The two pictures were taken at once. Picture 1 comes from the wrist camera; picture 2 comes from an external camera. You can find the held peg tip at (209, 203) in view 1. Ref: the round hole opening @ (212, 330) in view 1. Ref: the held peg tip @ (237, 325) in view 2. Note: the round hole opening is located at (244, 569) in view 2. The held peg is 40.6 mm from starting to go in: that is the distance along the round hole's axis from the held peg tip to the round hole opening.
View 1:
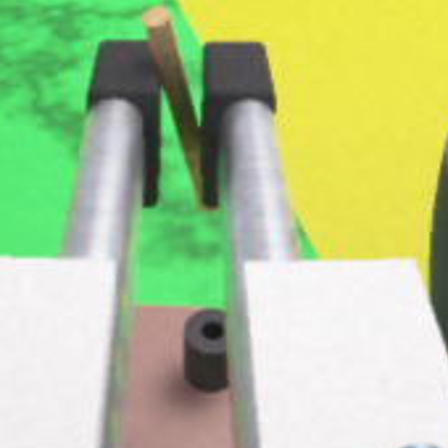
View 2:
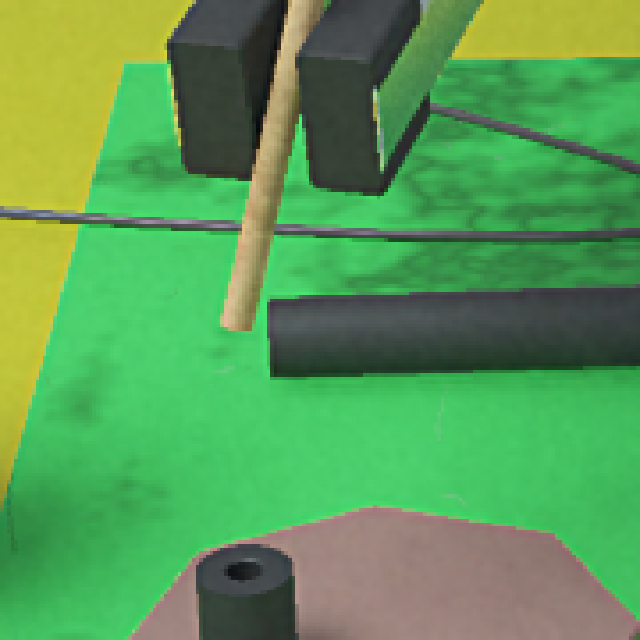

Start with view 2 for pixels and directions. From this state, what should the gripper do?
Tilt the held peg's top 15 deg left and 9 deg toward the camera, pivoting on its tip. Shift the held peg 1.4 mm left and 2.3 mm away from the camera. Then guide it straight in.
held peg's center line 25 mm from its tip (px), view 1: (188, 130)
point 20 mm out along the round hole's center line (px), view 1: (216, 275)
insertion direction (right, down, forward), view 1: [-0.01, 0.81, 0.59]
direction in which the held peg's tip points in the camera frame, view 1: [0.18, 0.64, 0.75]
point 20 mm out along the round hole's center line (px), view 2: (235, 448)
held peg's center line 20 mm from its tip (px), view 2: (266, 189)
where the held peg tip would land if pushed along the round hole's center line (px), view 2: (254, 576)
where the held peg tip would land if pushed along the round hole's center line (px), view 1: (203, 325)
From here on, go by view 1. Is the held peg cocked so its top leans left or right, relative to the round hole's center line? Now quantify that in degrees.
10 deg left
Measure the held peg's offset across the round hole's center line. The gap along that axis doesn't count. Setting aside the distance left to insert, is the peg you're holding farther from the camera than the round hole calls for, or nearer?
Farther
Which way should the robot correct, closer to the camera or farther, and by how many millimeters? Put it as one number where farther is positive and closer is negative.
-1.4 mm
